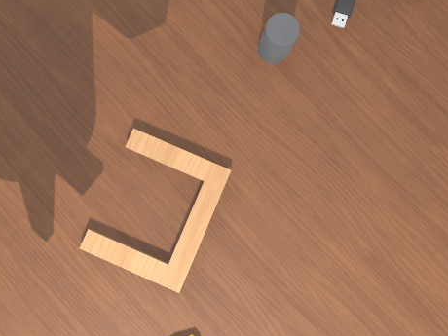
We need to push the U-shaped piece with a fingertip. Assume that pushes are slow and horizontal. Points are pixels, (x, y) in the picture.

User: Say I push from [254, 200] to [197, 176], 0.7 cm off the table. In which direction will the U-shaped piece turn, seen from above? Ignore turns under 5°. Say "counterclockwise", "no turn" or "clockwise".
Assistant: counterclockwise
